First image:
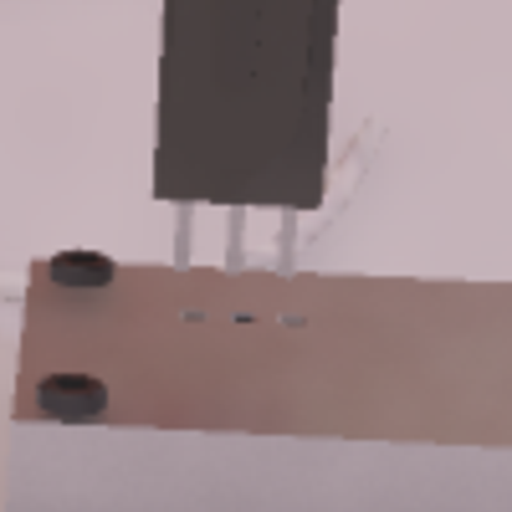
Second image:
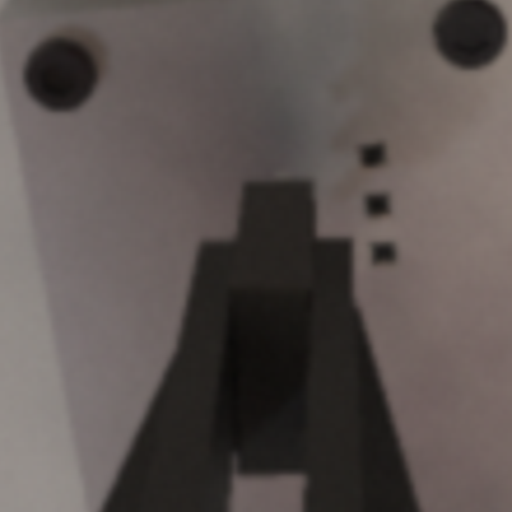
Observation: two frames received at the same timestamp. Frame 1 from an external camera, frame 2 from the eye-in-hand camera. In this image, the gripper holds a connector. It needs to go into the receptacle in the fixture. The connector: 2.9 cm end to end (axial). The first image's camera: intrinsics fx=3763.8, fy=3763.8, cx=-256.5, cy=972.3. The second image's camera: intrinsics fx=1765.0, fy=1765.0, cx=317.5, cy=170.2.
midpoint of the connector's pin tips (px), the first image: [233, 271]
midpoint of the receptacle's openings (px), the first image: [243, 317]
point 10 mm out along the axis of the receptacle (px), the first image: [251, 221]
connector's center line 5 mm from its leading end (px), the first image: [236, 222]
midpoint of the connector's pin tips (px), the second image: [284, 231]
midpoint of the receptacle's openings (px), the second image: [378, 206]
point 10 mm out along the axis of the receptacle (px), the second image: [379, 250]
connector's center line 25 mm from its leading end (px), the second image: [275, 358]
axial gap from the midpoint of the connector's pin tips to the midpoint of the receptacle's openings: 7.5 mm
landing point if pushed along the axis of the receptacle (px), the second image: [287, 198]
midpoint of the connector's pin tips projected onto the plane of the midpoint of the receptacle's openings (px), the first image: [227, 344]
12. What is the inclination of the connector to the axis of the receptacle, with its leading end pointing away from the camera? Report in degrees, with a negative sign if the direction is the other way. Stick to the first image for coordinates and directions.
0
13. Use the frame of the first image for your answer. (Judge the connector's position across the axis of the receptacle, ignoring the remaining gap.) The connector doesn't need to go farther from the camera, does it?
Yes, it does.
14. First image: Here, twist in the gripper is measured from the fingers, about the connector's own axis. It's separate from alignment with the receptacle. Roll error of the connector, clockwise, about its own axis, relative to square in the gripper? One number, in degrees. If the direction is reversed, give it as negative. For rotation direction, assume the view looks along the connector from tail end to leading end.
0
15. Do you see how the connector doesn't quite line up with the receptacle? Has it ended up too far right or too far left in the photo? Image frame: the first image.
It's ended up too far left.
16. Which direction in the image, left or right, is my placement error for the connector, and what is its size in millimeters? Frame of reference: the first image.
Left, 1.4 mm
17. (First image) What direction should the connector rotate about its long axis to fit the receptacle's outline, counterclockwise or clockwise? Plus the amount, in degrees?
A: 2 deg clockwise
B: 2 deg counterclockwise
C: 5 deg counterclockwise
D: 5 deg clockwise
C
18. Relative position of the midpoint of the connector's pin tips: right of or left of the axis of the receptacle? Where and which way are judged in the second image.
left
